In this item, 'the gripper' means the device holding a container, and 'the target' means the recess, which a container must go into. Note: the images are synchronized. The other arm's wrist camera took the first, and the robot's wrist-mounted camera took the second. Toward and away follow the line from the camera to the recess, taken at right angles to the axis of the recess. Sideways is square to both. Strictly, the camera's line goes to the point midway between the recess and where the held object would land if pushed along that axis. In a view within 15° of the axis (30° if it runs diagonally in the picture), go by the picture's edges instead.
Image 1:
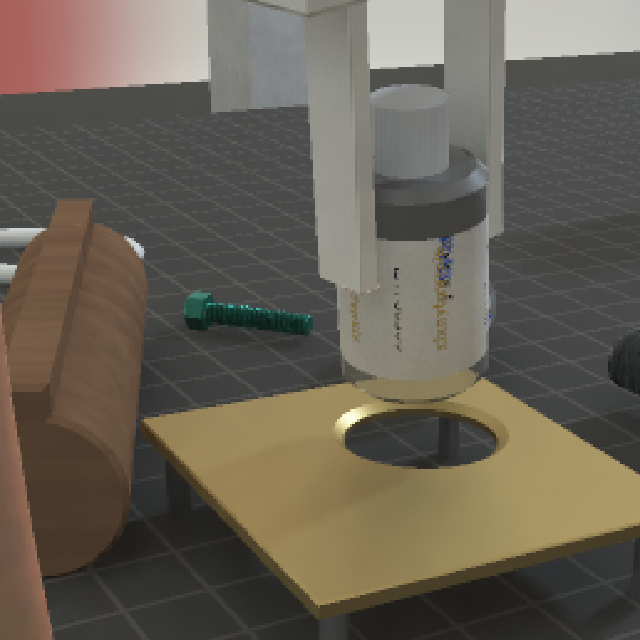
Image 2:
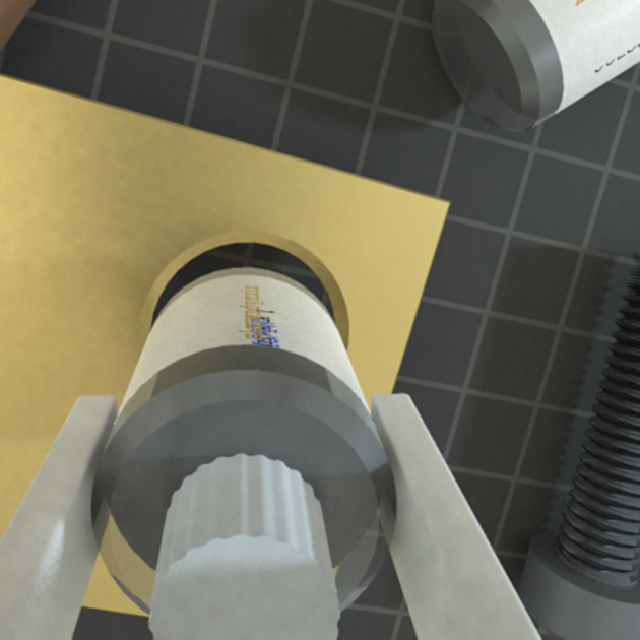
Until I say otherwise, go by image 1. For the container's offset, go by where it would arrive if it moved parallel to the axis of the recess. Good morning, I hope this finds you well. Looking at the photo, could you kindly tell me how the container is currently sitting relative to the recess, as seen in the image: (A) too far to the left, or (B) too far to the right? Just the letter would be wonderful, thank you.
A
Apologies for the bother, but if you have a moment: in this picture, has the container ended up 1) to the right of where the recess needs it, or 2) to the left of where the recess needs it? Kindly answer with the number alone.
2
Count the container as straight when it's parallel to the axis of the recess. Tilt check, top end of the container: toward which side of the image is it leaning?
Left
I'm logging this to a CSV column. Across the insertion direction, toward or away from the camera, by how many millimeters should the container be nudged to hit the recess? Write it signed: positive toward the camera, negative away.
-1.2
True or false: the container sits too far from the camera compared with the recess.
False
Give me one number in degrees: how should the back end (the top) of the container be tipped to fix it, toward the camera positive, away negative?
-7.9°
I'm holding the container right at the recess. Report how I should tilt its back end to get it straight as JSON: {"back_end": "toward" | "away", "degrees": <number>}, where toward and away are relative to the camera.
{"back_end": "away", "degrees": 7.9}
